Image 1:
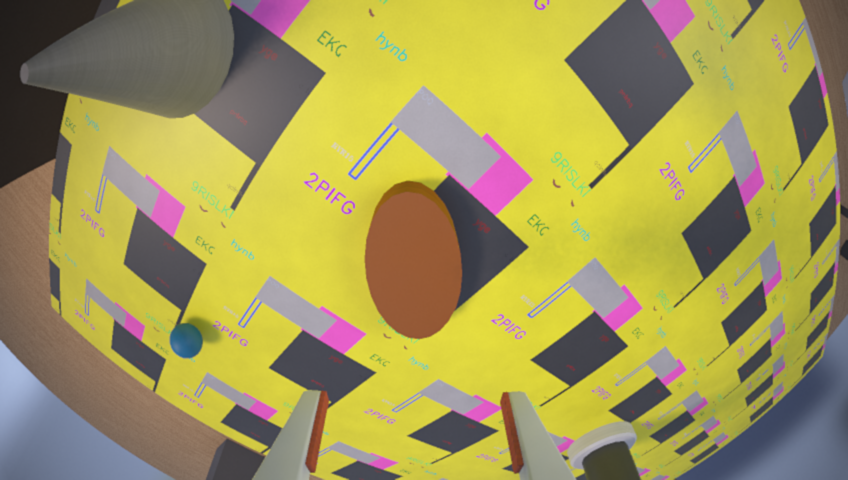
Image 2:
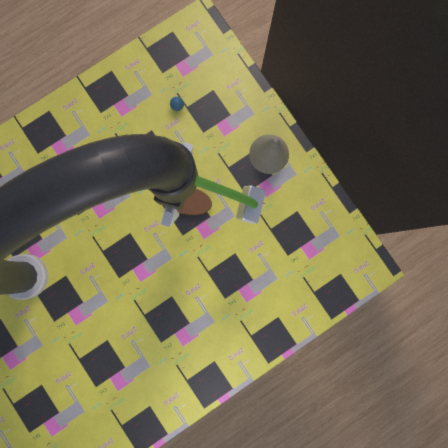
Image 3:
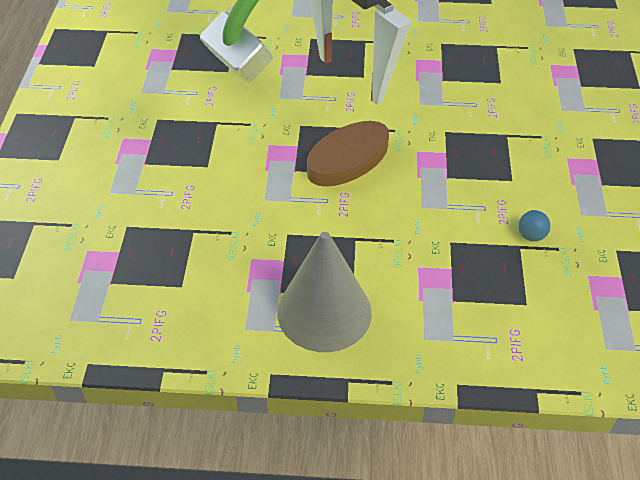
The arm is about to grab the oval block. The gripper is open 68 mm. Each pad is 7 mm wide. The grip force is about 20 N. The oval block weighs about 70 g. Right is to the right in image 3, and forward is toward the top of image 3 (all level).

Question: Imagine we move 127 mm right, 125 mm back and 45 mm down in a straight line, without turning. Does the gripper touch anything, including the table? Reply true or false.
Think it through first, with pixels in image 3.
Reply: Path of the gripper's tip: (350, 80) to (495, 210)
Height above the table: 102 mm to 57 mm
Nothing is in the way.
Answer: false
